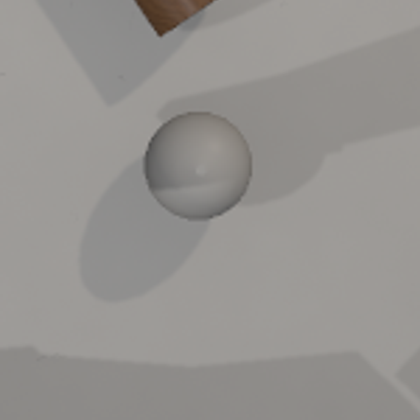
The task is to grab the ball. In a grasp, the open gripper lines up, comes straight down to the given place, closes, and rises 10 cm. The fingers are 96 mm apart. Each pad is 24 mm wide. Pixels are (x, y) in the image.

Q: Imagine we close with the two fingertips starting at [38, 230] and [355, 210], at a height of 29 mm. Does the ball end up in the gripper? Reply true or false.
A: false
